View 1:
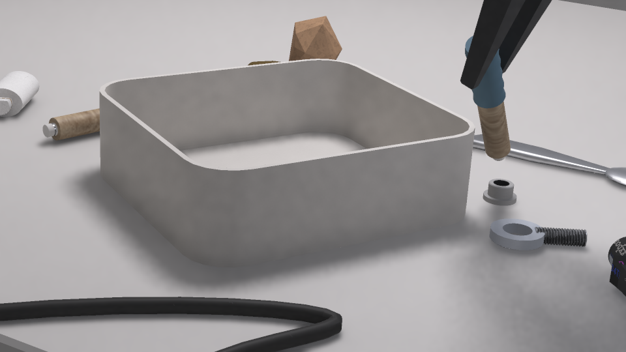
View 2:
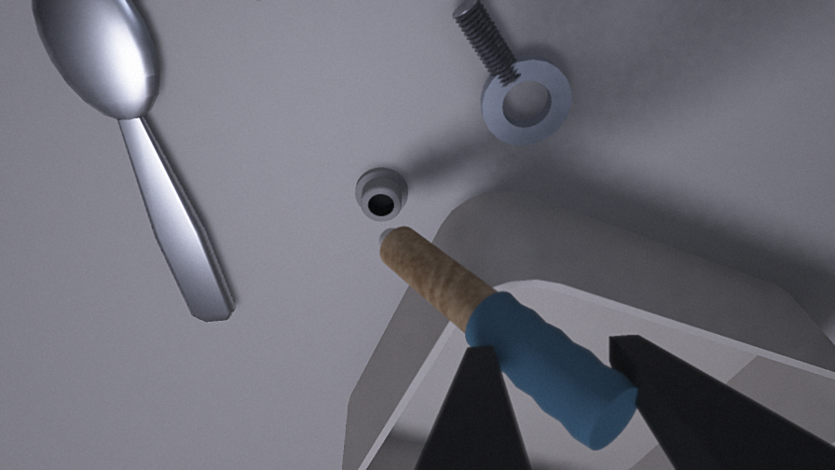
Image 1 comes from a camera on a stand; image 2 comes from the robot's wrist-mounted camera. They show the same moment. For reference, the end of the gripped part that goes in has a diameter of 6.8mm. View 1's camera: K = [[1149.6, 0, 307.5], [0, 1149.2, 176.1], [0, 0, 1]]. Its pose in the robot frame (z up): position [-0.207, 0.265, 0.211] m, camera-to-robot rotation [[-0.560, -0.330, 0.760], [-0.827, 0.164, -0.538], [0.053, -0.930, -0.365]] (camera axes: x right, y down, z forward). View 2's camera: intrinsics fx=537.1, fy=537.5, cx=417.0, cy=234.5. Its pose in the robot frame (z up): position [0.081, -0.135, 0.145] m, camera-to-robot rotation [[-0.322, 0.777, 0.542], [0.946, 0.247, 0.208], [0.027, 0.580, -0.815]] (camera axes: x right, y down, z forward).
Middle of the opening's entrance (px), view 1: [501, 183]
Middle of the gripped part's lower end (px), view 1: [499, 155]
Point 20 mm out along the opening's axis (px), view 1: [506, 144]
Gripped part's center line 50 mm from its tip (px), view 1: [487, 85]
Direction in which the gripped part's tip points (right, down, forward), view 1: [0.23, 0.62, 0.75]
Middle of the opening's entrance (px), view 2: [381, 205]
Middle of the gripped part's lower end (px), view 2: [388, 238]
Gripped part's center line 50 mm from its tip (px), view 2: [512, 337]
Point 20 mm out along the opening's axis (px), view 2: [379, 245]
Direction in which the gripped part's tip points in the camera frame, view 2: [-0.57, -0.42, 0.71]
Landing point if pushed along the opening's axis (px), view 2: [389, 210]
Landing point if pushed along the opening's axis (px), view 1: [495, 183]
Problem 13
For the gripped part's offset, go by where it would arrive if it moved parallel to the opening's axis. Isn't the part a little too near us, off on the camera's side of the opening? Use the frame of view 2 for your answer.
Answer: No
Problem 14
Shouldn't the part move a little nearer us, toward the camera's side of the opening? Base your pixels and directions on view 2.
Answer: Yes
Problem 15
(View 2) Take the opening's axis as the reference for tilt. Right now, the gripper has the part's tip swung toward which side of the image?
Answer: Left
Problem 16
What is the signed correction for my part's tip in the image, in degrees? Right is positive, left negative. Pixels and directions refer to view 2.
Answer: 33°
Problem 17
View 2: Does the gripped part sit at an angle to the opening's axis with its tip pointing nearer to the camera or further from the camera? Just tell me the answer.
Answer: Further
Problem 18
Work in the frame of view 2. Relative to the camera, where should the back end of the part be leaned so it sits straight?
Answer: Away from the camera
